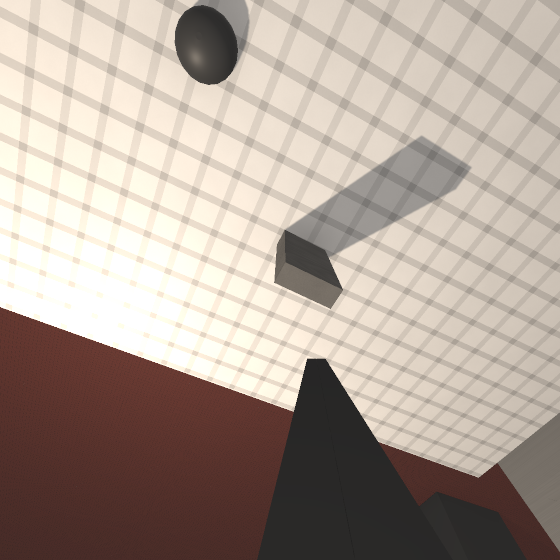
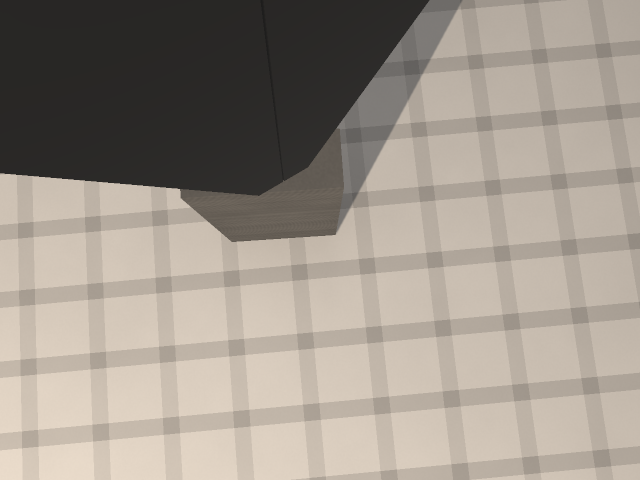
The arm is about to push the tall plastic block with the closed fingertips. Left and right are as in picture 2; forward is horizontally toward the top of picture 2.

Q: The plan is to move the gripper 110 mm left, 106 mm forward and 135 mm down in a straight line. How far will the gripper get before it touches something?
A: All the way
